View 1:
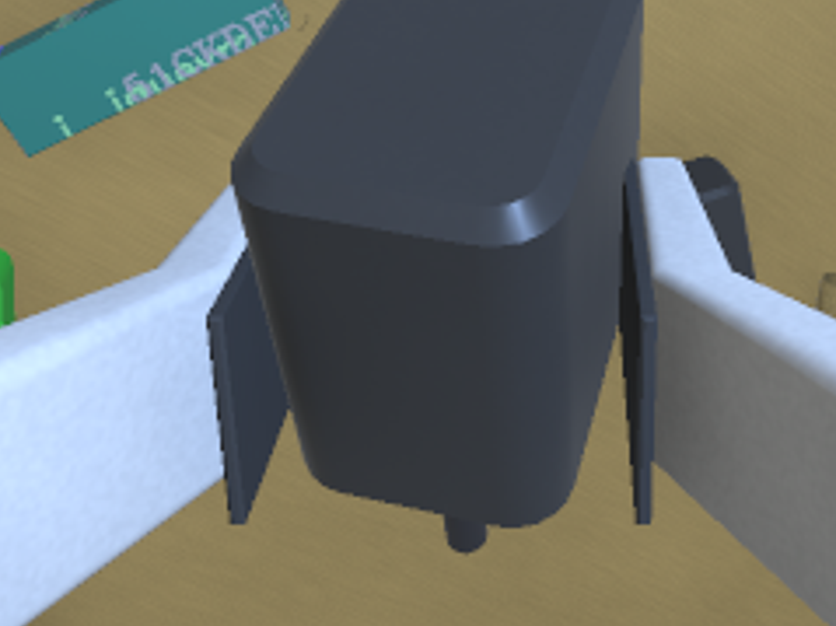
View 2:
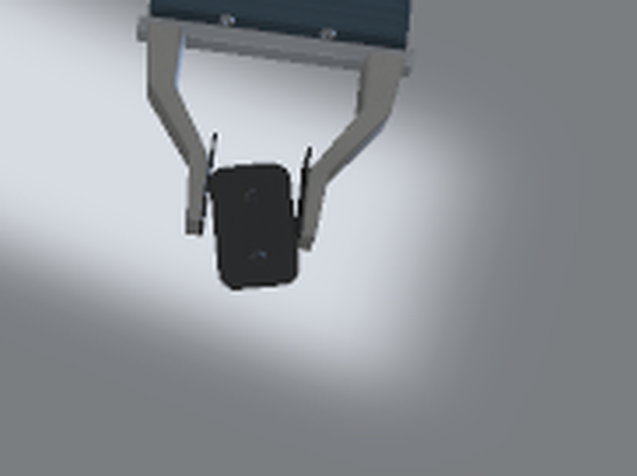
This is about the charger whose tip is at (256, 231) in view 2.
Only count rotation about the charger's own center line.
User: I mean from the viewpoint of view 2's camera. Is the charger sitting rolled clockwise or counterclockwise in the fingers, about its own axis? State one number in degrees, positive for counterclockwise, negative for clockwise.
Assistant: 14
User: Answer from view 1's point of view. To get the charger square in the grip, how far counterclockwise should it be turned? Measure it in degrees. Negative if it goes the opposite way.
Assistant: 14
